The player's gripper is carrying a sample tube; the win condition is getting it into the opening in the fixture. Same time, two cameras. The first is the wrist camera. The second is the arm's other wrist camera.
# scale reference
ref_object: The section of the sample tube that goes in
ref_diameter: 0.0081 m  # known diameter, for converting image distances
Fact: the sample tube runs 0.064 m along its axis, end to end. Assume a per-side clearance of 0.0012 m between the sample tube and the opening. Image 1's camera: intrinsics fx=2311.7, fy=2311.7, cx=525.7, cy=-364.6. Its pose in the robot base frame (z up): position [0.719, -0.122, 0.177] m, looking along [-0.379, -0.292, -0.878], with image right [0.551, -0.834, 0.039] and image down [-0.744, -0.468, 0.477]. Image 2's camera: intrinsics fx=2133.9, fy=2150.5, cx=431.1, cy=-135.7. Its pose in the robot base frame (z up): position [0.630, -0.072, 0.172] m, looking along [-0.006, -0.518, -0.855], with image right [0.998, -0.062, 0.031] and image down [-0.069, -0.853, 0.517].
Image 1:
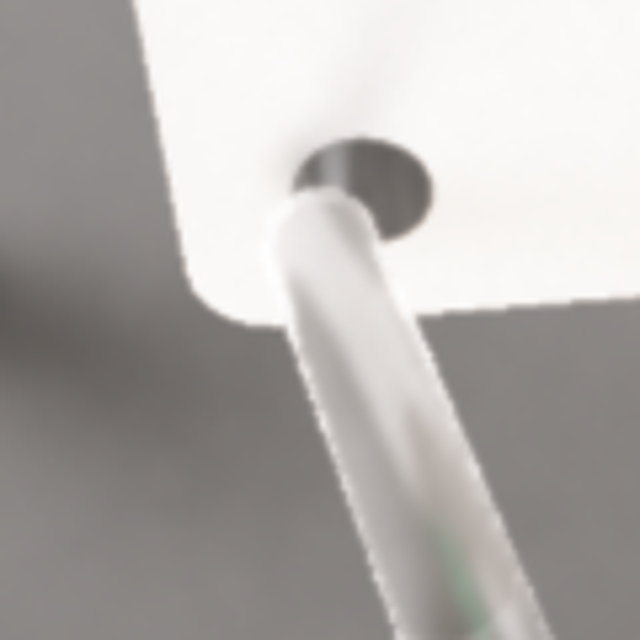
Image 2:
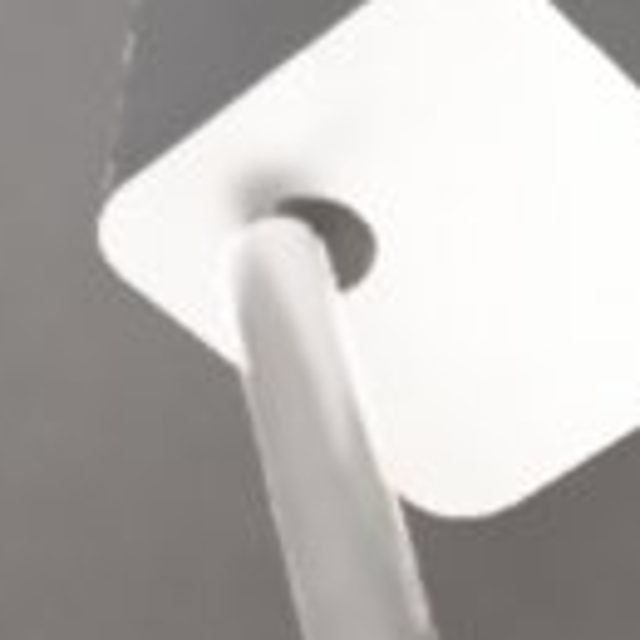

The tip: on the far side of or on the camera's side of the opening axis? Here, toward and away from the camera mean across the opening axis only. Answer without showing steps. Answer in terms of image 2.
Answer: Camera's side
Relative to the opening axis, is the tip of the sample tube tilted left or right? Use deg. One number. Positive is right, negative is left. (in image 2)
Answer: -14
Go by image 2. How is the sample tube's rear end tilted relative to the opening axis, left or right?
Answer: Right
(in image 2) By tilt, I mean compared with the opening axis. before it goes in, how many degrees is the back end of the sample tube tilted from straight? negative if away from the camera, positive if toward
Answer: -10°
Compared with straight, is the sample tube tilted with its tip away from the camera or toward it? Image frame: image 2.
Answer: It's tilted with its tip toward the camera.
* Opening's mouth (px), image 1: [363, 192]
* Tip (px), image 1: [313, 230]
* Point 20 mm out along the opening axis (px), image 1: [356, 402]
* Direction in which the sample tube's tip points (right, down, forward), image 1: [-0.32, -0.38, 0.87]
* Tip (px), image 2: [268, 251]
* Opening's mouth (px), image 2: [309, 249]
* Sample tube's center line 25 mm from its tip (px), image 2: [345, 545]
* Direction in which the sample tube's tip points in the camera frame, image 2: [-0.26, -0.64, 0.72]
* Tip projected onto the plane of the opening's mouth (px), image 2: [269, 227]
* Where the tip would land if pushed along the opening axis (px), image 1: [314, 205]
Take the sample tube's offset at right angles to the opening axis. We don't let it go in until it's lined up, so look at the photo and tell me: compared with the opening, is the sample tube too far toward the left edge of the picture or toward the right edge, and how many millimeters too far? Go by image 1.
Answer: Toward the left edge, 4 mm
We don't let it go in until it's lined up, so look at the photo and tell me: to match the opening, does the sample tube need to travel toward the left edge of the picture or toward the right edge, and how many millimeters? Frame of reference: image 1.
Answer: Toward the right edge, 4 mm
